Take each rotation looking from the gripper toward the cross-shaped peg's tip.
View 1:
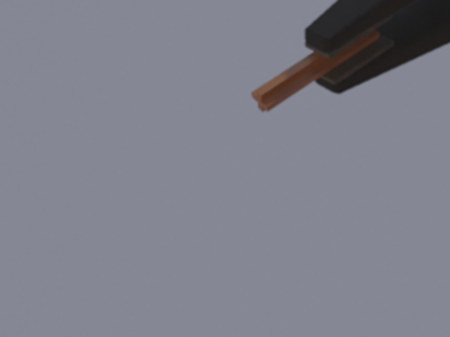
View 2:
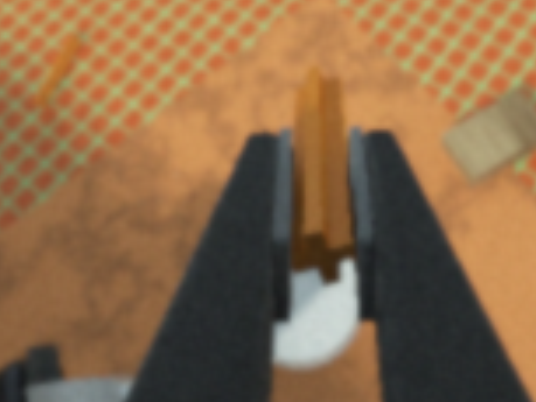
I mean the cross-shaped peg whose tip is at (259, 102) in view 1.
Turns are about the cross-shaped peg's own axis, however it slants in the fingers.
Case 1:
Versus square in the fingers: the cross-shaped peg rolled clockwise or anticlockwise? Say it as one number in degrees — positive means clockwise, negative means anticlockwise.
-17
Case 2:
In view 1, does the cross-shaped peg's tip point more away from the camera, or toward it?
toward
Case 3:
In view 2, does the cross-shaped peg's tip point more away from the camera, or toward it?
away
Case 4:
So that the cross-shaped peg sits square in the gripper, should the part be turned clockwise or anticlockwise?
clockwise
